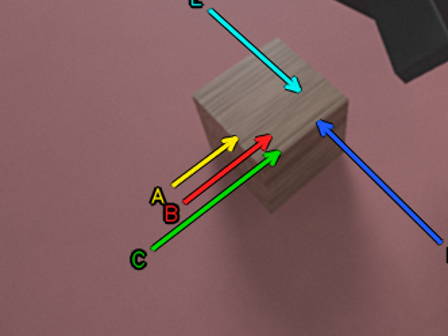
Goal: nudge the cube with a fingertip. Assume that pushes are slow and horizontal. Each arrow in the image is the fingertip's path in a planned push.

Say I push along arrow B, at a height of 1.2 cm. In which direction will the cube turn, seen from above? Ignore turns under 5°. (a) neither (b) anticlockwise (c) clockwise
a
